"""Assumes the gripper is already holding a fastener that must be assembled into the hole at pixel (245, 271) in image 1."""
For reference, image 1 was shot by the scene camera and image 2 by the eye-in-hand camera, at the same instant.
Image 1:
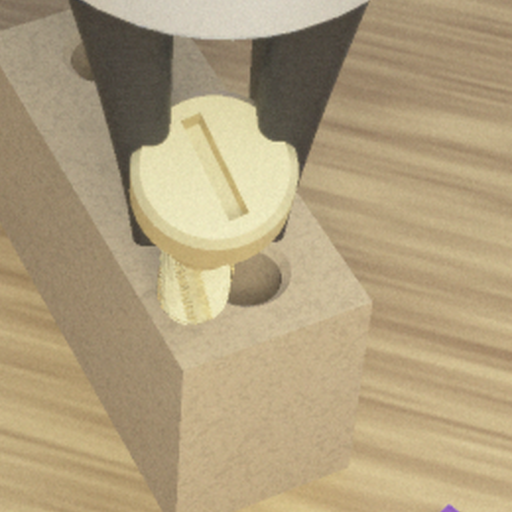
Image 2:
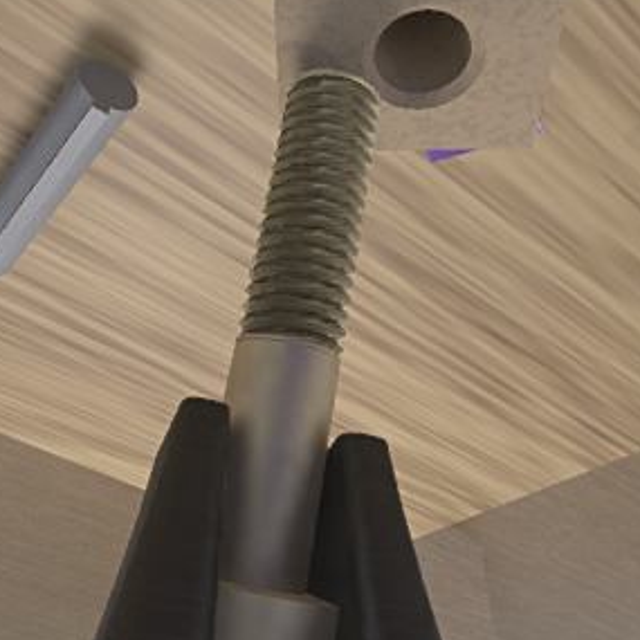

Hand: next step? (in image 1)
Tilt the fastener's tail end 2° to the left and 25° away from the viewer, pivoting on its tip. Move the fastener 11.4 mm to the right and 10.2 mm away from the viewer. Then slide it straight in.
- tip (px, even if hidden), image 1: (192,290)
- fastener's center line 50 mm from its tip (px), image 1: (204,225)
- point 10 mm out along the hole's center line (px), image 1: (247,242)
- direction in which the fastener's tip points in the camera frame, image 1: [-0.02, 0.30, 0.95]
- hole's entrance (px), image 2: (423,59)
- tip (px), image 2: (334,93)
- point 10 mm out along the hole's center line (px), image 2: (430,94)
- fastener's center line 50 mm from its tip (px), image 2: (280,390)
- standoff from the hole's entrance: 4.5 mm
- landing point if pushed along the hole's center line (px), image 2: (334,78)
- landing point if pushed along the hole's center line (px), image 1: (191,303)

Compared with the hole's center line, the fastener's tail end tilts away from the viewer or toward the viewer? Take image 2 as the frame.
away
